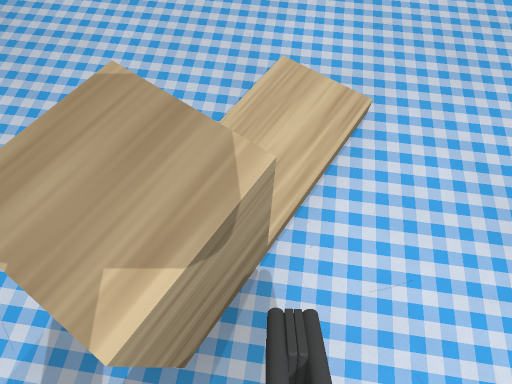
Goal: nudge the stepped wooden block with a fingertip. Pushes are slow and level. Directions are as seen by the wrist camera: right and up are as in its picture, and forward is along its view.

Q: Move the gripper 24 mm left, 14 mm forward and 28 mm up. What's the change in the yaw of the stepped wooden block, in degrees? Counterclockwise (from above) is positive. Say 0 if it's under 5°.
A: 0

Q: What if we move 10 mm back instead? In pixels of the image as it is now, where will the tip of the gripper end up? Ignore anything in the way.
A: (294, 350)
